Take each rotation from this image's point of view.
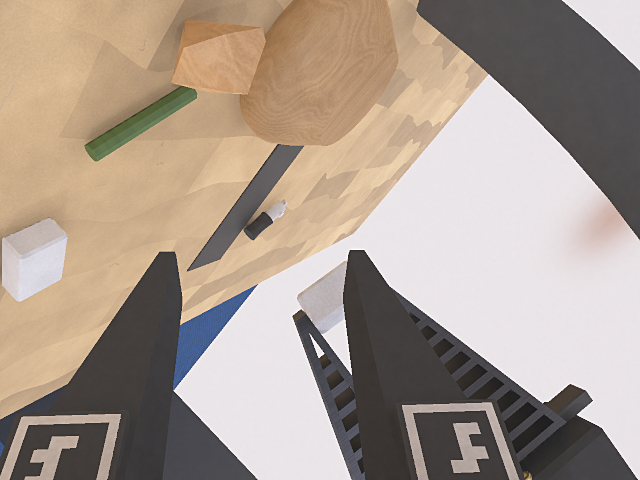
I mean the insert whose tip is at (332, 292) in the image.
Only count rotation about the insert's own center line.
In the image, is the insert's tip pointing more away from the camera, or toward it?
Toward
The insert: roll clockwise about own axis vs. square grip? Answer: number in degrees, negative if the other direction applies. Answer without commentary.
1
